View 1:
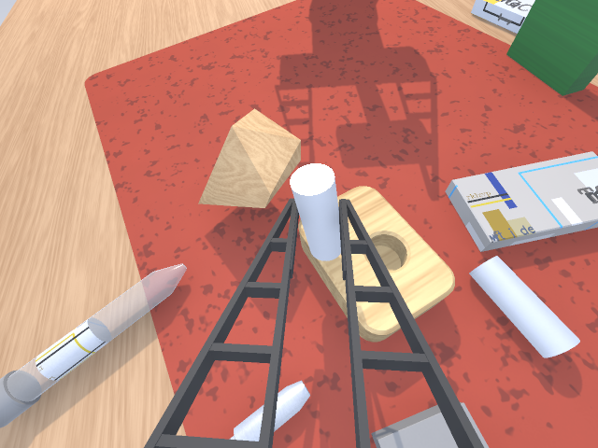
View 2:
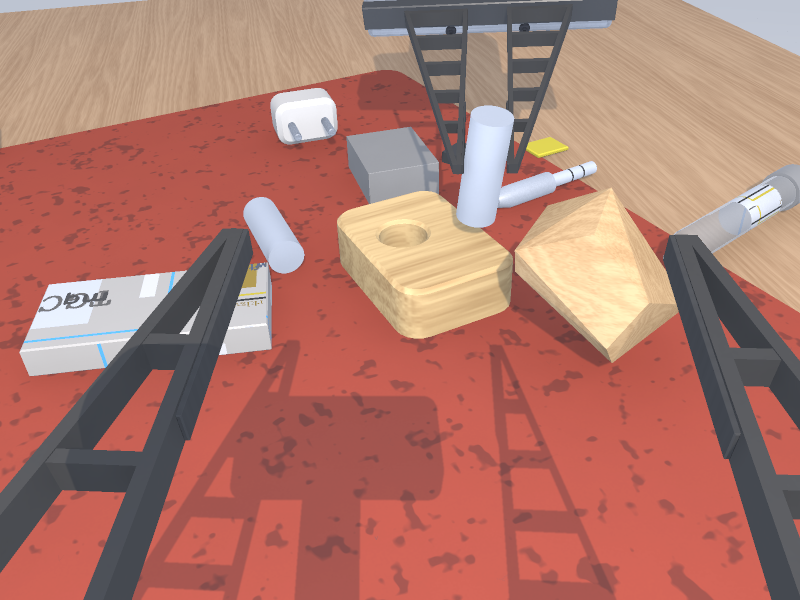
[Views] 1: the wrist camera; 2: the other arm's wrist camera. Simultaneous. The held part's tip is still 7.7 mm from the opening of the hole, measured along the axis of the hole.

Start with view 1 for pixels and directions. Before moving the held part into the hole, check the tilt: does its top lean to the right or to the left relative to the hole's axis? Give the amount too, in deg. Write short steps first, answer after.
Tip at (326, 246)
30 mm back along its center line: (317, 204)
If it were straight, that would be at (326, 211)
The difference has a component of 10.7 px to the left
At about 2.61 px/mm, that's 10.7 / 2.61 = 4.1 mm
Its top leans asin(4.1 / 30) = 8° that way, so its tip points to the right
Answer: left, 8°
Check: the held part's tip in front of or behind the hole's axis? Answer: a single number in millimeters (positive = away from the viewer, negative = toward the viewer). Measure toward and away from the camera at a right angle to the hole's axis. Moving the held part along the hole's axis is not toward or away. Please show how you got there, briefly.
View 1: tip at (326, 246), hole at (386, 250)
View 2: tip at (475, 215), hole at (403, 232)
Let g be the gap along the axis, d the offset away from view 1's camera, and s the offset to the right in view 1
s ≈ -27.8 mm
In view 1 it looks -9.1 mm out along the axis: 0.47 g + 0.87 d + 0.19 s = -9.1
In view 2 it looks 5.8 mm out along the axis: 0.86 g - 0.47 d + 0.18 s = 5.8
Solving: g = 7.8 mm, d = -8.6 mm
Answer: -8.6
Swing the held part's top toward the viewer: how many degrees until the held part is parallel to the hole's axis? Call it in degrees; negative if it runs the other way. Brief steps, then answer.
Tip at (326, 246)
30 mm back along its center line: (317, 204)
If it were straight, that would be at (326, 211)
The difference has a component of 5.1 px away from the viewer
At about 2.23 px/mm, that's 5.1 / 2.23 = 2.3 mm
Its top leans asin(2.3 / 30) = 4° that way, so its tip points toward the viewer
Answer: 4
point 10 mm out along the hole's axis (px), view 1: (390, 241)
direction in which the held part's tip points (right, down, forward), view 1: [0.19, 0.60, 0.78]
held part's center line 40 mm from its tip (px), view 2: (490, 125)
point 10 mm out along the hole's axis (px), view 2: (402, 211)
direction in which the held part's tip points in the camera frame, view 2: [-0.07, 0.74, 0.67]
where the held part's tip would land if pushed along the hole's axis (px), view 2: (475, 232)
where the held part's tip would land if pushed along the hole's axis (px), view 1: (326, 253)
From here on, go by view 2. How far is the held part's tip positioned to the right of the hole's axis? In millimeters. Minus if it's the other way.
29.1
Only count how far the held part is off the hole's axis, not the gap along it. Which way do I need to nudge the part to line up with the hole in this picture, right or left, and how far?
Left, 29.1 mm
